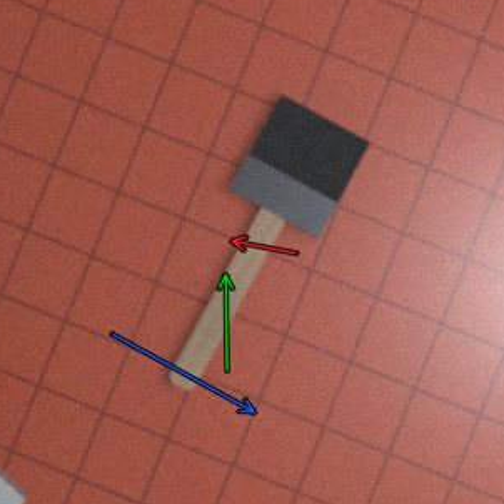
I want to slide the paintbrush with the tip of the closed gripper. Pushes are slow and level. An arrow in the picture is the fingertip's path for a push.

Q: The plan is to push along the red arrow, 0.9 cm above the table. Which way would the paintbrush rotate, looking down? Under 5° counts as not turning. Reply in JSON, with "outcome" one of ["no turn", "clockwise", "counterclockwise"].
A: {"outcome": "clockwise"}
